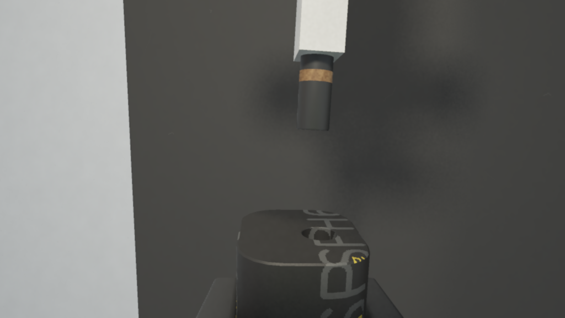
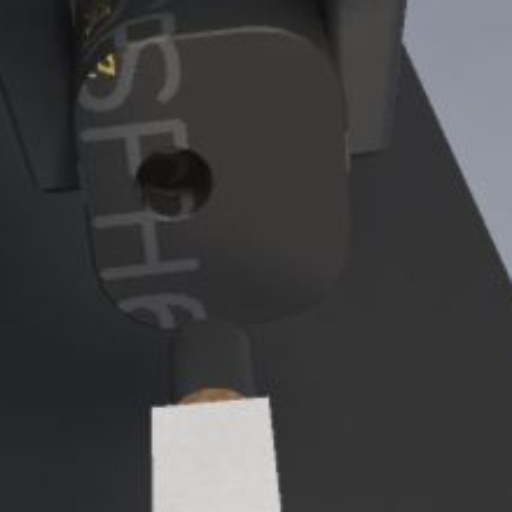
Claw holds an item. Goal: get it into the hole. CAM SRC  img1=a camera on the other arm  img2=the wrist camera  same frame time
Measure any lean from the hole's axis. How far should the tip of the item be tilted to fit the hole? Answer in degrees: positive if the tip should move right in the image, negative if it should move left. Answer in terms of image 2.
-2°

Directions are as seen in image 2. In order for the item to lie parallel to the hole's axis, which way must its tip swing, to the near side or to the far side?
Far side

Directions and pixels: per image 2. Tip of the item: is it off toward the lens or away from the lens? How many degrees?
Toward the lens, 6°

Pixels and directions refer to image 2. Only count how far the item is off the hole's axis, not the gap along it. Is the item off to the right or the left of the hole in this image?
The right

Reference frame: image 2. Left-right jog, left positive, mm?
1.5 mm

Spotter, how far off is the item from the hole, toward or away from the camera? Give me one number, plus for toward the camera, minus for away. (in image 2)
-6.1 mm

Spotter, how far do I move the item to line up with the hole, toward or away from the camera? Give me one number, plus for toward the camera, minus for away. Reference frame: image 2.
+6.1 mm
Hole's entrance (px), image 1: (319, 233)
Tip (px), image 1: (312, 129)
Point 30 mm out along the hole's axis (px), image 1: (326, 88)
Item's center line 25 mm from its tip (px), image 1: (319, 11)
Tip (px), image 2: (209, 349)
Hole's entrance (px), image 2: (173, 184)
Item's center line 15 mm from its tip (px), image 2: (216, 461)
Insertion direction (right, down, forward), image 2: [-0.04, -0.56, 0.83]
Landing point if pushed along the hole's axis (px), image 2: (195, 238)
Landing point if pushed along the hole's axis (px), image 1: (308, 223)

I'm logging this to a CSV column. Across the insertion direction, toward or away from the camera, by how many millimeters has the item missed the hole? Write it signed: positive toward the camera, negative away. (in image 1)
-5.8

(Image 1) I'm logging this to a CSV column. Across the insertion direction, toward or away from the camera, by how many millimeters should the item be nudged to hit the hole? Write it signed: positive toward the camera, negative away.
5.8
